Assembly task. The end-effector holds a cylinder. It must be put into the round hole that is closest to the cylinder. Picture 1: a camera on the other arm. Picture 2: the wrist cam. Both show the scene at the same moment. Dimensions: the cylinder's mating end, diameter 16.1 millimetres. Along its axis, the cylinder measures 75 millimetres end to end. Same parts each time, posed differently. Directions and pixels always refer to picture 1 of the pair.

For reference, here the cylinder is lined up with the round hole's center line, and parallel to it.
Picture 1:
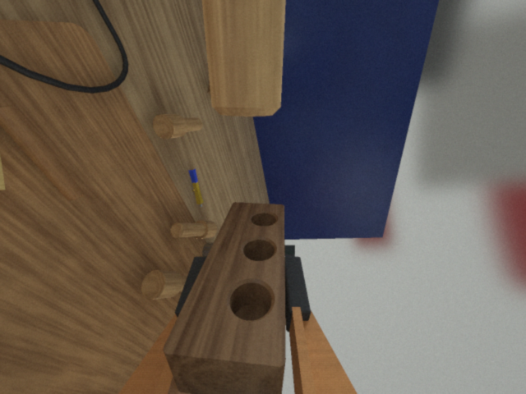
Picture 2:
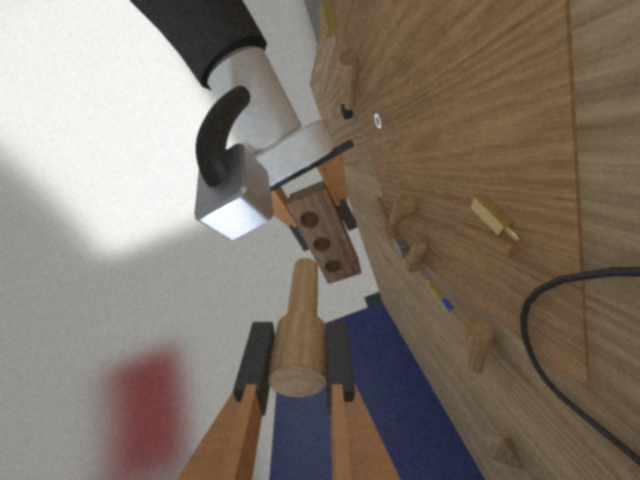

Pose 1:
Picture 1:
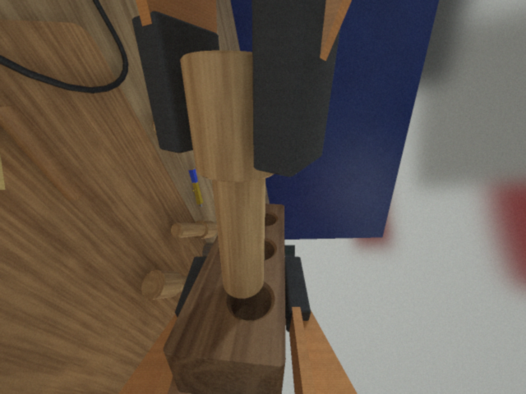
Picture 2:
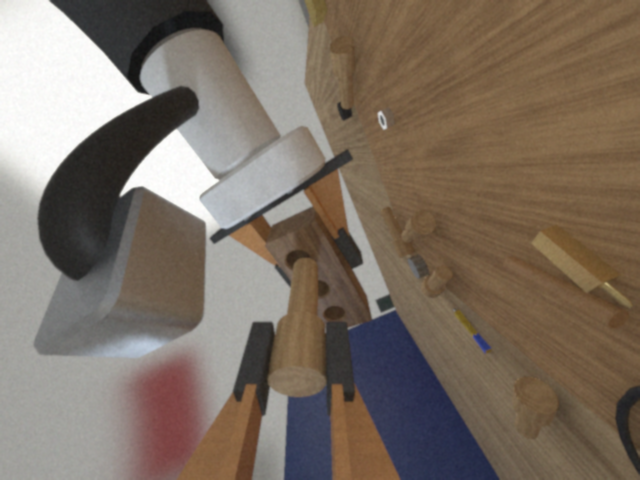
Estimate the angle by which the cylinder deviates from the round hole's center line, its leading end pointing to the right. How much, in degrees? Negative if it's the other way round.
0

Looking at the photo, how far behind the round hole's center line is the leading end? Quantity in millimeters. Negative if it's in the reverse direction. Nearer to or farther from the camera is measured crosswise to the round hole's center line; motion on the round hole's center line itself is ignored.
5
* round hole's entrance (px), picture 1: (250, 297)

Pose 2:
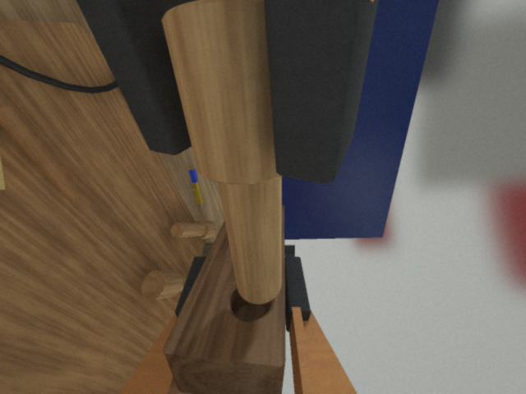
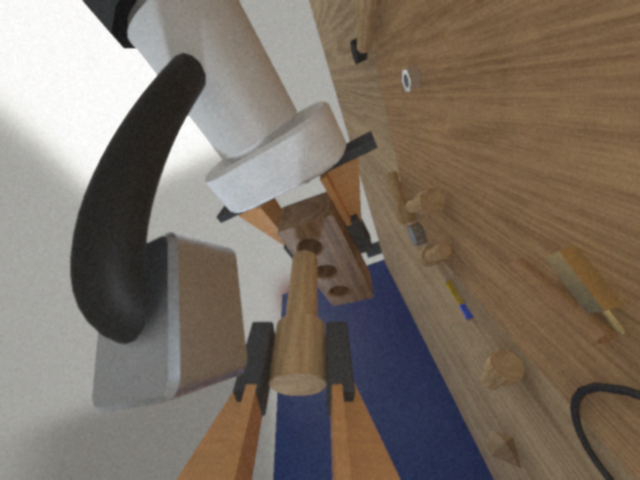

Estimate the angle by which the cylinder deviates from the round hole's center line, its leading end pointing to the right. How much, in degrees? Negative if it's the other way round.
4

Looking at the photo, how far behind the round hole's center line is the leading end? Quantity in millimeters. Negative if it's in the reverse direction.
0
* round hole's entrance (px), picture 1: (250, 297)
